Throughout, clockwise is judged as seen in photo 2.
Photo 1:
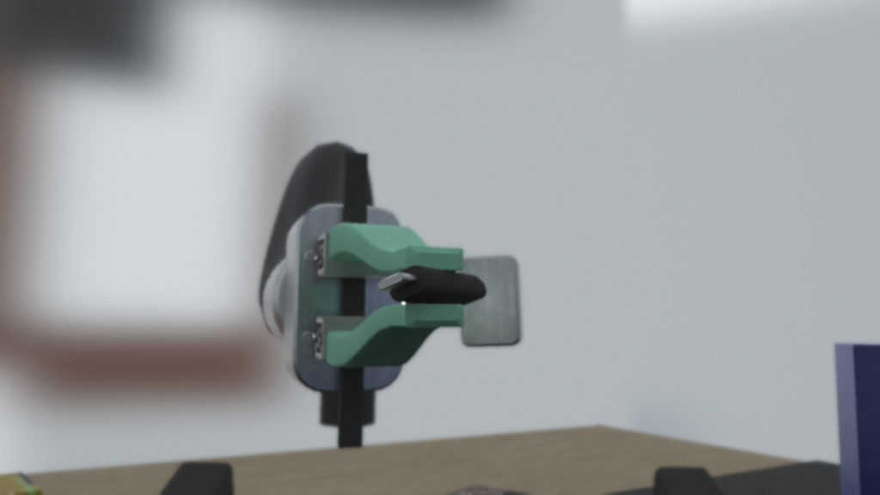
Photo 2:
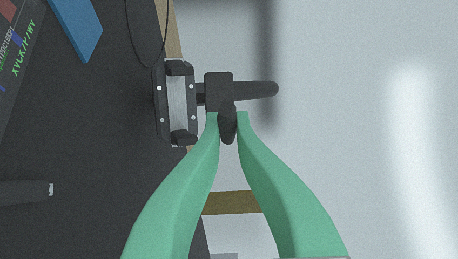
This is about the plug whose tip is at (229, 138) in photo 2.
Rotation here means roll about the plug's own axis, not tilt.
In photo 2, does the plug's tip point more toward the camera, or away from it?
away
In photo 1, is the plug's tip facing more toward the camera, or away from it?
toward
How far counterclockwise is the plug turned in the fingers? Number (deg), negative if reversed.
-19
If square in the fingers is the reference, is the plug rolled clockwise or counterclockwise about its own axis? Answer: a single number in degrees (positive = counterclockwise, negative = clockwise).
-19
